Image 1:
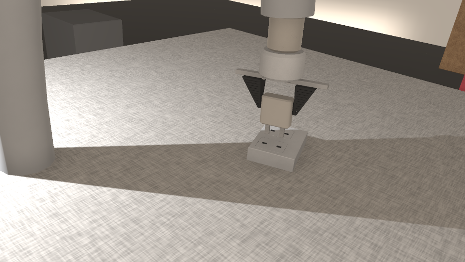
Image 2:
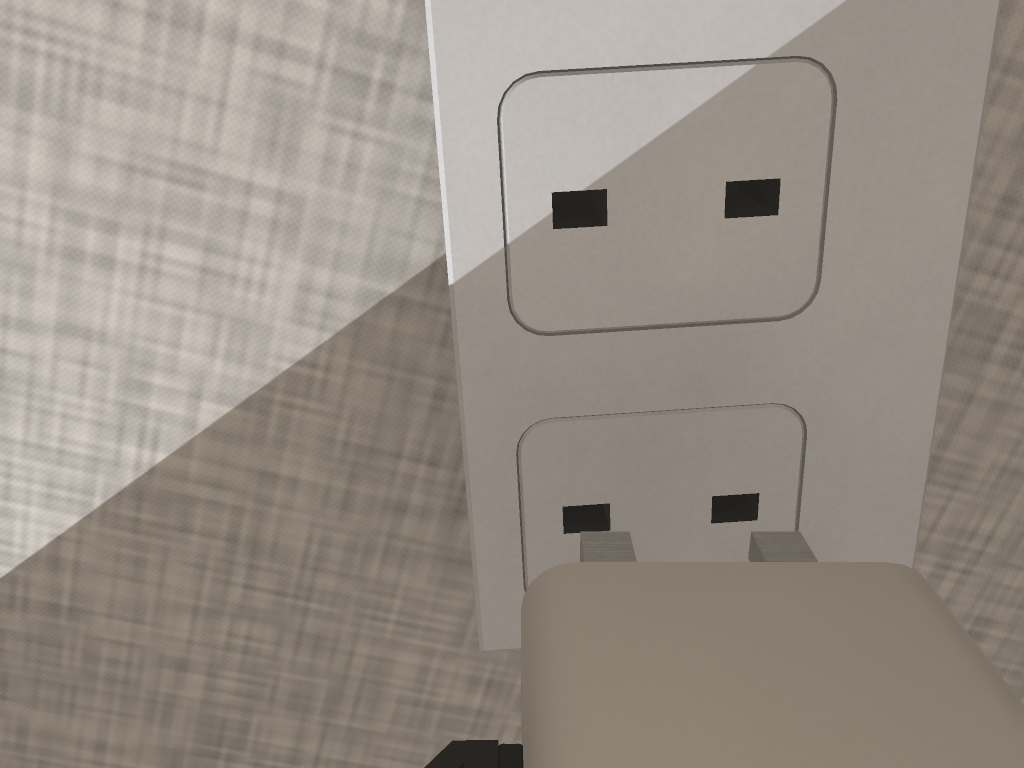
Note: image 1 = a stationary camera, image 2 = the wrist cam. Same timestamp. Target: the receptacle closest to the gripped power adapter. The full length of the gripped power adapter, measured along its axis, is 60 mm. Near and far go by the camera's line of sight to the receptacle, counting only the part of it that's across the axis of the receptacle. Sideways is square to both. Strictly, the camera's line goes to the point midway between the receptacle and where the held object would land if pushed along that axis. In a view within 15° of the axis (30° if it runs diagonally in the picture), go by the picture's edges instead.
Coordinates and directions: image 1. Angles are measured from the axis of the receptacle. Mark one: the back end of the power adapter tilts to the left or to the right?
left
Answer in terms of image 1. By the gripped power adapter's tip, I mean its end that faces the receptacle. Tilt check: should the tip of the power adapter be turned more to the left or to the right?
left
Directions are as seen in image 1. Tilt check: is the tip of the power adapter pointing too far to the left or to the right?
right
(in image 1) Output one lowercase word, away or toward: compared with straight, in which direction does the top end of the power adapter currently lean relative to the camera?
away
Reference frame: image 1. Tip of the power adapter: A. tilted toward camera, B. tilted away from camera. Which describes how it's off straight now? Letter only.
A
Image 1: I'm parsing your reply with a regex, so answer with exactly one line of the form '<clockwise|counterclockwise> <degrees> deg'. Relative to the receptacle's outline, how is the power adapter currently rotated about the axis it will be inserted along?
clockwise 3.1 deg
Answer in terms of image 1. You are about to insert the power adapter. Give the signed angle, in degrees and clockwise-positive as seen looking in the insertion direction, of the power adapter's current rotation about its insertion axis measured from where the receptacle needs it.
+3.1°
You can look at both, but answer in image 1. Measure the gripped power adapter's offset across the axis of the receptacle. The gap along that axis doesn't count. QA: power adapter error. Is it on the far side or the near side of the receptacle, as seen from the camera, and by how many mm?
Far side, 4 mm
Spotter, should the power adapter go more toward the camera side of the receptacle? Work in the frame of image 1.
Yes
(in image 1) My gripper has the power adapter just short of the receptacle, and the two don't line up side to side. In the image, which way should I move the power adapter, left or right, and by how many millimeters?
Left, 1 mm
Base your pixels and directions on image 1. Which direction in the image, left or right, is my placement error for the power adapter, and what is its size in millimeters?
Right, 1 mm
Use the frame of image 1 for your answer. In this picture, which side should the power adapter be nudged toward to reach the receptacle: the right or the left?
It should be nudged toward the left.
